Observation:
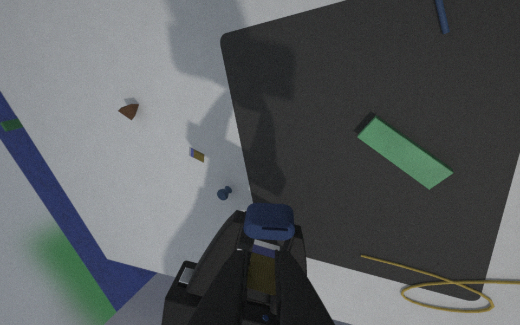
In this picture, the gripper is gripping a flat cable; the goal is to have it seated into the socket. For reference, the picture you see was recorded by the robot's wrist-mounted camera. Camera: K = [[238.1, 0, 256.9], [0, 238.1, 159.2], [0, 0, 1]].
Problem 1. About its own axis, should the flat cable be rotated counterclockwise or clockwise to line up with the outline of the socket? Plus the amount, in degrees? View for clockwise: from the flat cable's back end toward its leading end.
counterclockwise, 14°
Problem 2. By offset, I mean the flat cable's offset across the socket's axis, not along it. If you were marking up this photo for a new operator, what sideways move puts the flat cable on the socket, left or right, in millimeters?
Right, 4.8 mm
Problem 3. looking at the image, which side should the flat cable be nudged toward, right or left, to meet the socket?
right
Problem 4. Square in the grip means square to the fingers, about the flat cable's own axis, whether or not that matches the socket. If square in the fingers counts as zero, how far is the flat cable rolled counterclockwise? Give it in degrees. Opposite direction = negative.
-14
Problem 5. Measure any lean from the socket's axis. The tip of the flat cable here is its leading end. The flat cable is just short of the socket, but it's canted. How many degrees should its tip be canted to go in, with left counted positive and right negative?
+4°
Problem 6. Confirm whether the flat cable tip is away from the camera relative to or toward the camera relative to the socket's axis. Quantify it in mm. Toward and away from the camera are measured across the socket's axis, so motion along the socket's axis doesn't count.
away, 0.9 mm
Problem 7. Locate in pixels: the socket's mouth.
(275, 229)
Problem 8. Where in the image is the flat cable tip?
(267, 243)
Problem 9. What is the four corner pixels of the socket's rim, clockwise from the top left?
(262, 227), (288, 228), (288, 231), (262, 229)
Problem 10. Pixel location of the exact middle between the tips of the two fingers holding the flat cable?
(261, 258)
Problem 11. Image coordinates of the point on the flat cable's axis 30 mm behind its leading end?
(260, 287)
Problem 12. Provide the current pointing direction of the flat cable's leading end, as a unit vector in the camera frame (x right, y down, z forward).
[0.15, -0.48, 0.86]
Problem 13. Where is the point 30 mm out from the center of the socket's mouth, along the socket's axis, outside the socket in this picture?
(274, 267)
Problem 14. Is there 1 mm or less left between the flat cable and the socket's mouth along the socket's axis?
no
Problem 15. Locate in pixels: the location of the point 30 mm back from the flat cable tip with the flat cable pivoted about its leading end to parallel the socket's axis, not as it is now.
(264, 287)
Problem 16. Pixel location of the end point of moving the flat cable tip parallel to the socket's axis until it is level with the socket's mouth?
(267, 229)
